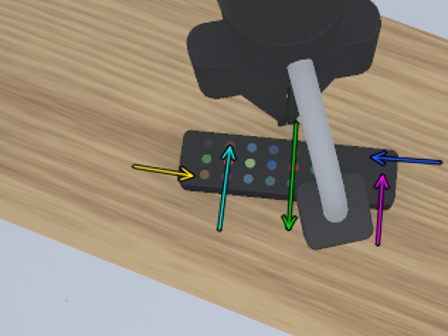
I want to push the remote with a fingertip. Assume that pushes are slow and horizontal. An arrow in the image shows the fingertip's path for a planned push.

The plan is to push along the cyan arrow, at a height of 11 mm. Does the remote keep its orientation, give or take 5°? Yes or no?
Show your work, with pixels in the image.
The push goes from (219, 229) to (229, 147).
In the image, it goes mostly up.
The center of mass is at (288, 170).
The push's line passes left of the center of mass.
Pushing up, left of the center of mass, turns it clockwise.
Answer: No
